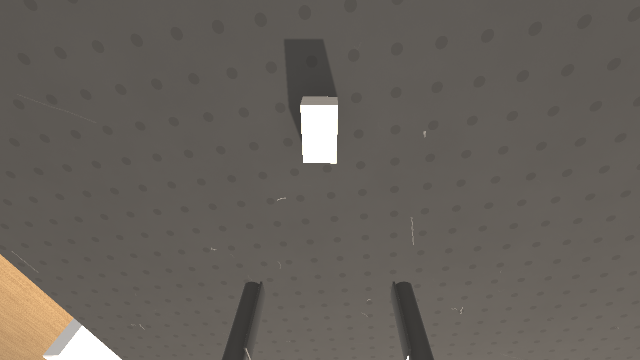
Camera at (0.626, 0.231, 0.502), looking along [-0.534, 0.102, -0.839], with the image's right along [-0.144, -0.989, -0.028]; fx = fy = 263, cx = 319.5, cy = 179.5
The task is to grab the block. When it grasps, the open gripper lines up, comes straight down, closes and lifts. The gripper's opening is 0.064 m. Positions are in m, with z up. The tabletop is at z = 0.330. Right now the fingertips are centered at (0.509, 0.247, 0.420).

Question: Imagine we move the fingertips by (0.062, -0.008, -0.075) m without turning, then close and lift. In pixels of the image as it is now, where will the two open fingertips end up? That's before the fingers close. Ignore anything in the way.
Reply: (275, 119) and (379, 116)

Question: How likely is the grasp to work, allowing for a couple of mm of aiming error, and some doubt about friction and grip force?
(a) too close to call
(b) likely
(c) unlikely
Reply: a
